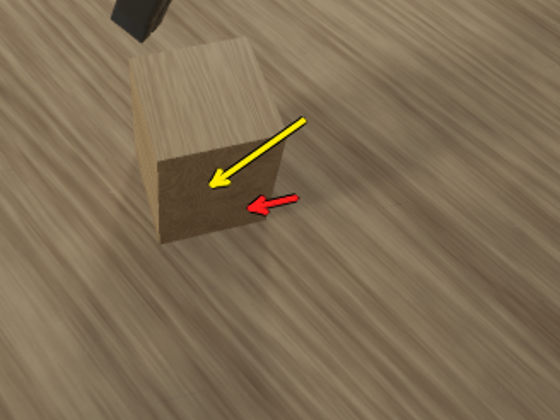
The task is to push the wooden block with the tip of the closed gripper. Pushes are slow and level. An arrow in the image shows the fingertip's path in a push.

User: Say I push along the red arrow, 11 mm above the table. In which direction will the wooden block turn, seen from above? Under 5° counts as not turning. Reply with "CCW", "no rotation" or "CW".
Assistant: CW
